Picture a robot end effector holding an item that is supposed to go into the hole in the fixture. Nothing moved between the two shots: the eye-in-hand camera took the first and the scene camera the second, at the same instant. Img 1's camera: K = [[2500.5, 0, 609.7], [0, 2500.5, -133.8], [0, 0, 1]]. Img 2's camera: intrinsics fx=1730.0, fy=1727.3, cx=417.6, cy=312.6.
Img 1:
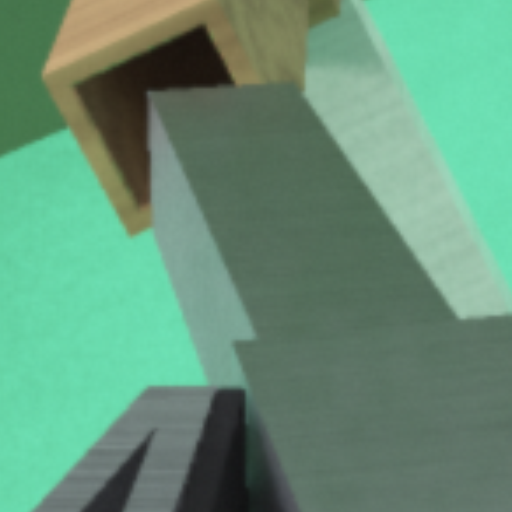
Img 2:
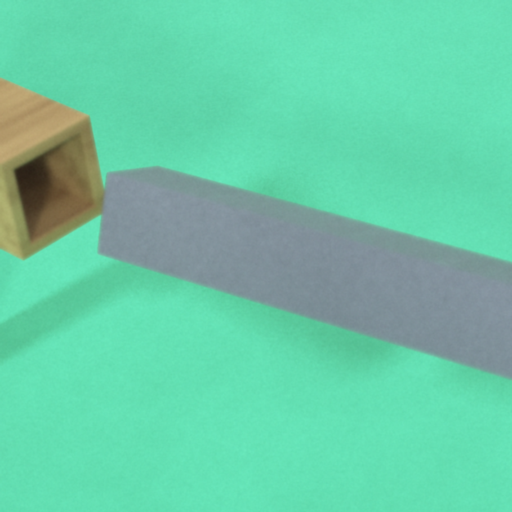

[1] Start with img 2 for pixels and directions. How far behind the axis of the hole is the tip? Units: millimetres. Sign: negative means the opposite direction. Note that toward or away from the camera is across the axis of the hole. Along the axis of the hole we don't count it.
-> +3.7
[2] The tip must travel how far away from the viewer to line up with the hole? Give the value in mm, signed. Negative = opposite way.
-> -3.7
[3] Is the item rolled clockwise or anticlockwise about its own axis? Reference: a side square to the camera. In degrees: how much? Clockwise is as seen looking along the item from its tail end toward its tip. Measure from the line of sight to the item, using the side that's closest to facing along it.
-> Anticlockwise, 15.0 deg
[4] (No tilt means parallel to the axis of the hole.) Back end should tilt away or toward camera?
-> toward
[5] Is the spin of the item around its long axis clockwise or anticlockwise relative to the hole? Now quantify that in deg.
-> Clockwise, 25.2 deg
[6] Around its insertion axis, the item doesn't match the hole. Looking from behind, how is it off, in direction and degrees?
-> Clockwise by 25.2°
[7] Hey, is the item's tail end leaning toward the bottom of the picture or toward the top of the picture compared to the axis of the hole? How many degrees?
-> Up, 7.4 deg
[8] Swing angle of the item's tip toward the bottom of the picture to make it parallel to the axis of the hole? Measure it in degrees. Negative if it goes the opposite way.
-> -7.4
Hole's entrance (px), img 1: (171, 117)
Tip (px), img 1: (222, 155)
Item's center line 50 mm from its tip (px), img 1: (359, 422)
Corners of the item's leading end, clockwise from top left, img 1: (147, 90), (293, 80), (296, 219), (152, 232)
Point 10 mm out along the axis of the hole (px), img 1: (161, 165)
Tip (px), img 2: (125, 208)
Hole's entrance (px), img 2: (56, 188)
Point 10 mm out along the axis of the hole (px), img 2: (112, 214)
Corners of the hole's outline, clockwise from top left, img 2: (14, 170), (81, 133), (96, 204), (31, 242)
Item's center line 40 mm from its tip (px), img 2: (423, 294)
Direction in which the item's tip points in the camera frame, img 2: [-0.87, -0.26, 0.42]
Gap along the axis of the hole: 7.9 mm
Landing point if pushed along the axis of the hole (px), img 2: (81, 188)
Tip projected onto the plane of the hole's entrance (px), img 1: (228, 118)
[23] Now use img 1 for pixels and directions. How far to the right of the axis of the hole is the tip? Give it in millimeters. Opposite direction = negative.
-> +3.9
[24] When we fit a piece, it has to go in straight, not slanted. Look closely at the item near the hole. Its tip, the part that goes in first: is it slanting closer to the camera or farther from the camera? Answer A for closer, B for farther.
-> B
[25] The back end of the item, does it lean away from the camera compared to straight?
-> No
